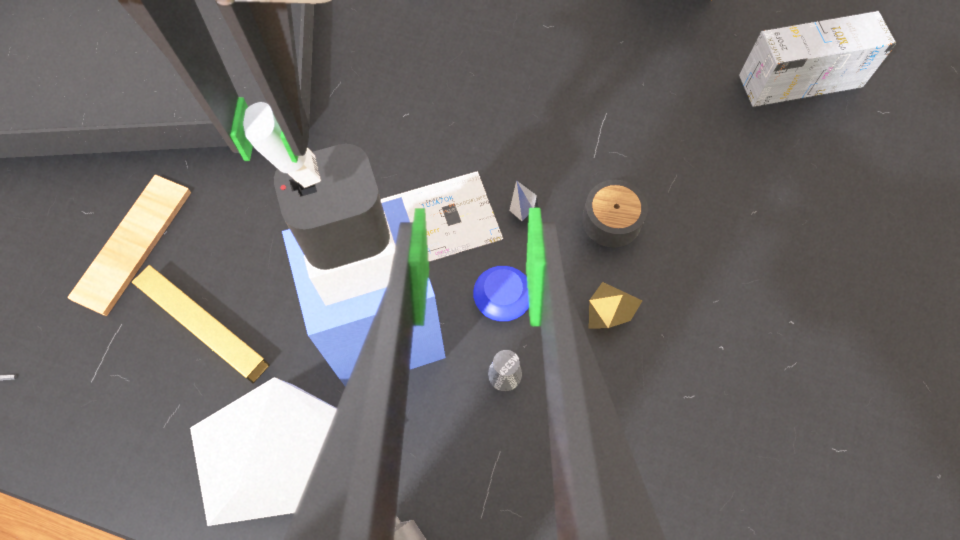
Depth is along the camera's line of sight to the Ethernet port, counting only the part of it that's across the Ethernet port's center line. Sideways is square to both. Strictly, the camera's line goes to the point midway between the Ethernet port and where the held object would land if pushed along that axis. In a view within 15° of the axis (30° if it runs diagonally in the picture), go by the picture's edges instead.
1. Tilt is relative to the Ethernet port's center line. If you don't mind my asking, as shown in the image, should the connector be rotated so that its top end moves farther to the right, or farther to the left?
Its top end should move 14.0° farther to the right.
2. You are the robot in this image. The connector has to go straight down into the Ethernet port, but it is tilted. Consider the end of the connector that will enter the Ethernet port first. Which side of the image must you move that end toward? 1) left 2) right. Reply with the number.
1
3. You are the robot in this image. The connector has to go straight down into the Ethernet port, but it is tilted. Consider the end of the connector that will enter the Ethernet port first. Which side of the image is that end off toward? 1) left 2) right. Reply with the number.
2
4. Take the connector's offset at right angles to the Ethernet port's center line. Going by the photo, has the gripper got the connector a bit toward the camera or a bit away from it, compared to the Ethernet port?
A bit toward the camera, 5.4 mm.
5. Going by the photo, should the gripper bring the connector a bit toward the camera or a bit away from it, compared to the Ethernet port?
A bit away from the camera, 5.4 mm.
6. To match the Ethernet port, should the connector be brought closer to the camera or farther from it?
Farther
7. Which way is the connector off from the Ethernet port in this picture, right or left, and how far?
Right, 3.4 mm
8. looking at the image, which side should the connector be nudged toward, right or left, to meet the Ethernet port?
left
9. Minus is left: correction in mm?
-3.4 mm
